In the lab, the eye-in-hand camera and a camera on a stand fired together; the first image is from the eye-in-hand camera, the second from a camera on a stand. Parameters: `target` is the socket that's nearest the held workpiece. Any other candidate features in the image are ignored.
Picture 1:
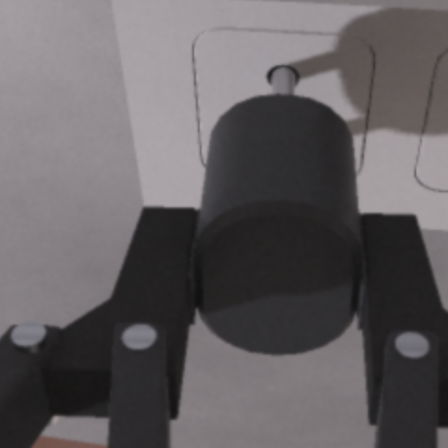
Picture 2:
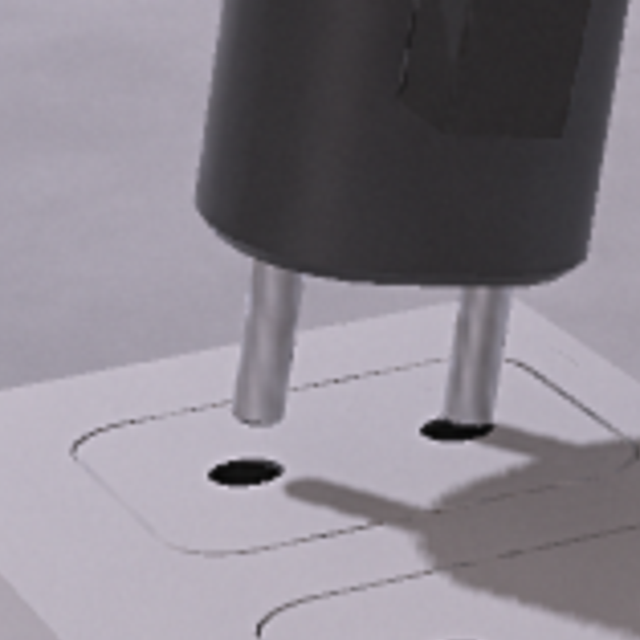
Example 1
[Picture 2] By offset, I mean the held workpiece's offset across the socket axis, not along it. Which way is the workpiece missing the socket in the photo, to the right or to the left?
It's missing it to the right.
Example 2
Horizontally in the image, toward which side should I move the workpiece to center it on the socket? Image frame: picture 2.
The left.
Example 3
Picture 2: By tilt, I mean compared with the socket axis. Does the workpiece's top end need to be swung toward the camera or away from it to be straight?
The top end needs to be swung toward the camera.
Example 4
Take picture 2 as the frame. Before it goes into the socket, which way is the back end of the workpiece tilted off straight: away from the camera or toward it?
The back end is tilted 2° away from the camera.
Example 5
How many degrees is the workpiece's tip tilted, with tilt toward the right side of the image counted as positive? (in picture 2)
-12°
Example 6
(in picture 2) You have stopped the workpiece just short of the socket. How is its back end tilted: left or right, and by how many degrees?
Right, 12°
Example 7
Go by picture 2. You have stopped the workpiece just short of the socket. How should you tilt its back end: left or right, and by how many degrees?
Left, 12°
